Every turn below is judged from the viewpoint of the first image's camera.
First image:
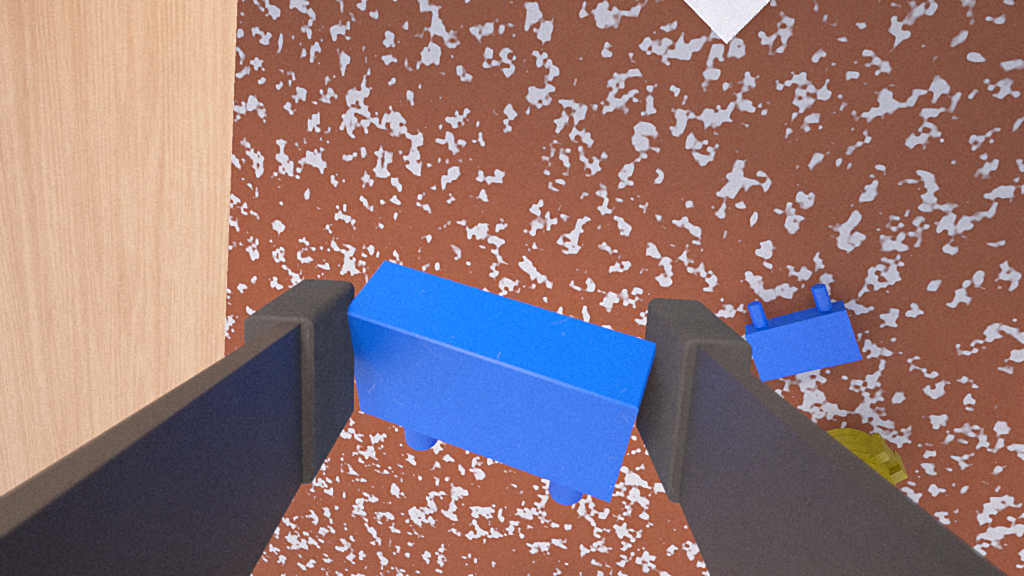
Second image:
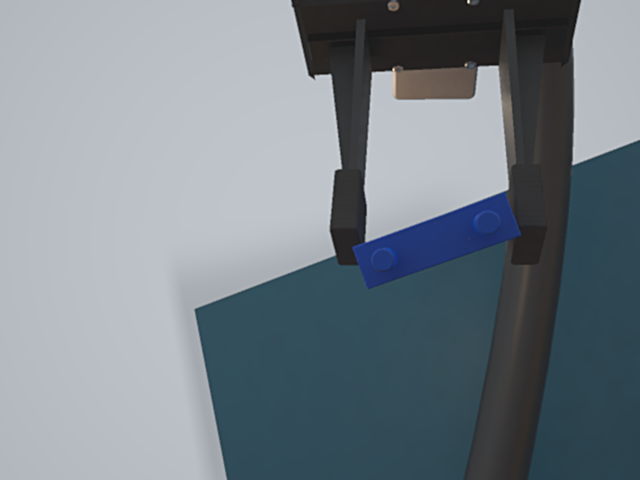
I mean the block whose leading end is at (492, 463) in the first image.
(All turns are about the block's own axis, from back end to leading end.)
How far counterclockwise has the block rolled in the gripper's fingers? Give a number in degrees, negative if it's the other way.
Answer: -19
